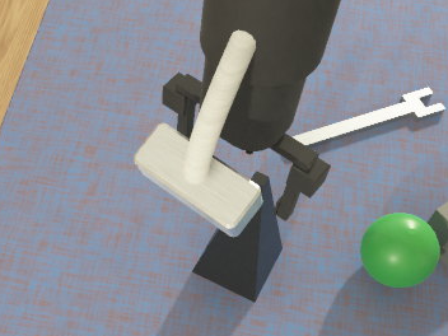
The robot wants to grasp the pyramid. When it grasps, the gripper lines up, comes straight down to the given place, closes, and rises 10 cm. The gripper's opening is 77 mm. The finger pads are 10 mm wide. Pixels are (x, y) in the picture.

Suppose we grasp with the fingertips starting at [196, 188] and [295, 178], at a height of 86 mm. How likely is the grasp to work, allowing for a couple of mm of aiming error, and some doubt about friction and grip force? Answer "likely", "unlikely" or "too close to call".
unlikely
